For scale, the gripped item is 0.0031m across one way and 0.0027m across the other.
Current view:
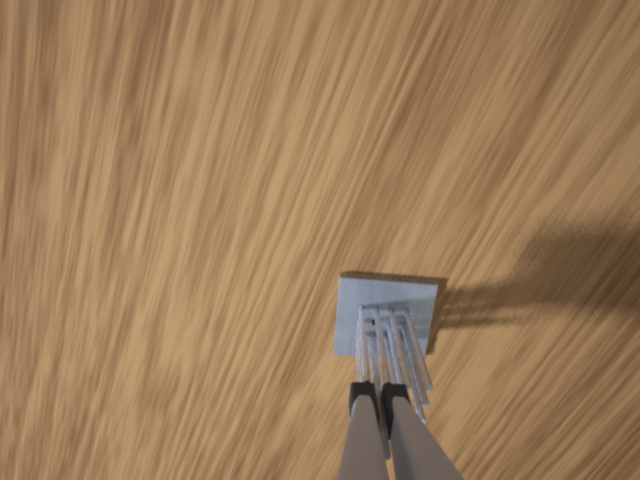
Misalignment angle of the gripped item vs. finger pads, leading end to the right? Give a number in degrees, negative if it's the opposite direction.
3
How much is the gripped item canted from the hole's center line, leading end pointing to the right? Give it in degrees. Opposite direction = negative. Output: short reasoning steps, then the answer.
Leading end at [371, 345]
50 mm back along its center line: [382, 426]
If it were straight, that would be at [381, 430]
The difference has a component of 1.8 px to the right
At about 2.81 px/mm, that's 1.8 / 2.81 = 0.6 mm
Its tail end leans asin(0.6 / 50) = 1° that way, so its leading end points to the left
=> -1
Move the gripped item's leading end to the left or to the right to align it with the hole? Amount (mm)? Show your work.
Leading end at [371, 345], hole at [374, 322]
Gap along the axis ≈ 26.1 mm
Pushed straight in, it lands at [368, 316]
Its miss has a component of 5.2 px to the left
Scale that way ≈ 1.79 px/mm
Offset = 5.2 / 1.79 = 2.9 mm
=> 2.9 mm right
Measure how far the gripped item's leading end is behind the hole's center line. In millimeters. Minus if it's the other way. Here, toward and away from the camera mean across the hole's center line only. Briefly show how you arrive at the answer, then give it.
Leading end at [371, 345], hole at [374, 322]
Gap along the axis ≈ 26.1 mm
Pushed straight in, it lands at [368, 316]
Its miss has a component of 6.4 px toward the viewer
Scale that way ≈ 1.55 px/mm
Offset = 6.4 / 1.55 = 4.1 mm
=> -4.1
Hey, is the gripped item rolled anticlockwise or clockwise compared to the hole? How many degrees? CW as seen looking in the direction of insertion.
Hard to tell from this view: somewhere between 9° clockwise and 40° anticlockwise. A closer look or another angle would help.
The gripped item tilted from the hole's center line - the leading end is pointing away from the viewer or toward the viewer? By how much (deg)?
2° away
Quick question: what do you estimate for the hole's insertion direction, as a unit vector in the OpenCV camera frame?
[0.05, -0.33, 0.94]
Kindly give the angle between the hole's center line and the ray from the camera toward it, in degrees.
33
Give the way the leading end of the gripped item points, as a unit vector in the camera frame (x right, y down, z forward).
[0.04, -0.30, 0.95]
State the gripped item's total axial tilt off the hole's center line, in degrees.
2
